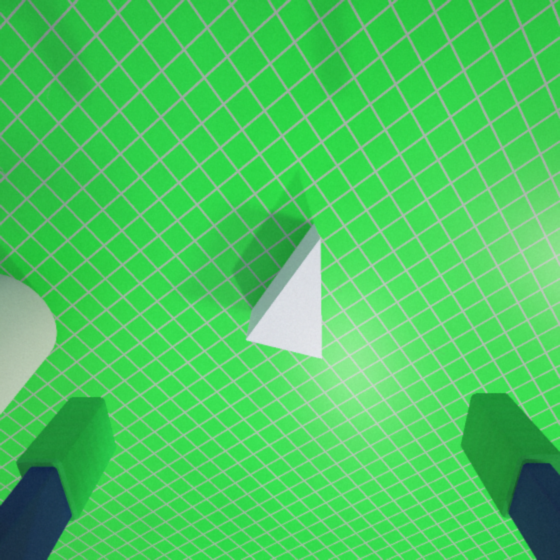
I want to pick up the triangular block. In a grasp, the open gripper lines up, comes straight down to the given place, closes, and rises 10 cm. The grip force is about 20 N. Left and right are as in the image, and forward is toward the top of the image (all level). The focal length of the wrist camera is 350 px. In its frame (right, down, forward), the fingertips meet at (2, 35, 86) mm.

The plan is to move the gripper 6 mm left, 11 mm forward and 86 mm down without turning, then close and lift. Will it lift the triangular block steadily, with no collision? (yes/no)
yes

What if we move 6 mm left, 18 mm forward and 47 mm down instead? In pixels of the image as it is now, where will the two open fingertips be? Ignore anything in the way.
(146, 284) and (391, 280)

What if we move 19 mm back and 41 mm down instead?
(170, 383) and (401, 380)

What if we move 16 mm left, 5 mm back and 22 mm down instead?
(95, 384) and (374, 381)

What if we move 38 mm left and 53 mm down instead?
(76, 322) and (299, 320)
